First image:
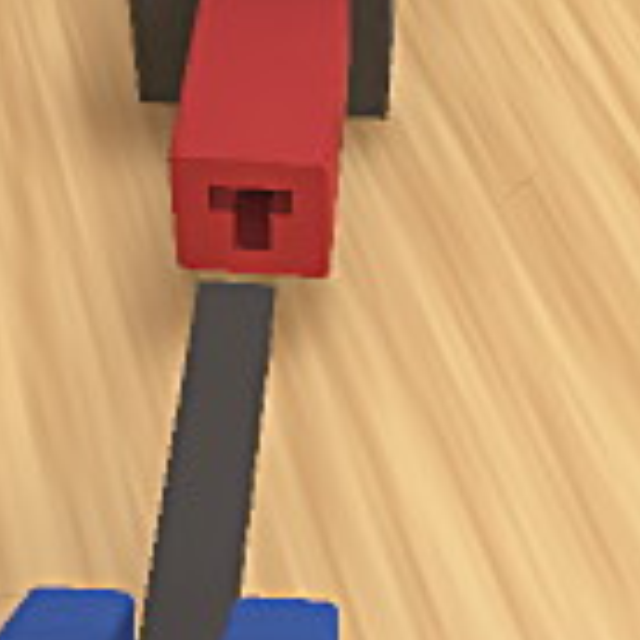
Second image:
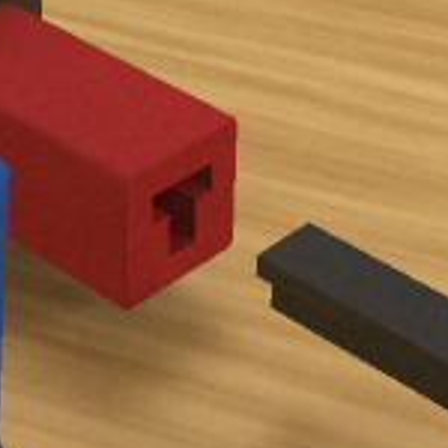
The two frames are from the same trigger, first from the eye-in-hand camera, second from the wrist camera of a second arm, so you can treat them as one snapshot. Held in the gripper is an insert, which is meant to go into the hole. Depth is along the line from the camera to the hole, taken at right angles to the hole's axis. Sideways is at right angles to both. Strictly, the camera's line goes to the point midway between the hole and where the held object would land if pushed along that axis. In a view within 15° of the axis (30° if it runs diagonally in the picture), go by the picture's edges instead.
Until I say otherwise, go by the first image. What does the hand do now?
It's lined up and straight, so guide it straight in.
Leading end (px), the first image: [238, 309]
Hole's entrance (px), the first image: [251, 219]
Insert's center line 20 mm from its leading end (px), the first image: [219, 446]
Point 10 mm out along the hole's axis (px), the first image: [243, 278]
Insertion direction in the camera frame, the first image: [0.00, -0.77, 0.63]
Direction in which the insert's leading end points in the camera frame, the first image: [0.00, -0.77, 0.63]
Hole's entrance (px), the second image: [182, 214]
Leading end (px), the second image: [281, 270]
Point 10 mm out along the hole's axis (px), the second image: [247, 251]
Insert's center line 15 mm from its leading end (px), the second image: [389, 330]
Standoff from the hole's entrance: 15.0 mm
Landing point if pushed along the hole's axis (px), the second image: [182, 214]
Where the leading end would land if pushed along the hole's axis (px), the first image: [251, 219]
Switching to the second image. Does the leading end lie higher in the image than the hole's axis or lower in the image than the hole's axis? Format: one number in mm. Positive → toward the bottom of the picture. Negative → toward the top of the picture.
0.0
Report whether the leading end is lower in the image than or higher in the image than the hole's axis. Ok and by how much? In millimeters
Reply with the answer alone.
0.0 mm
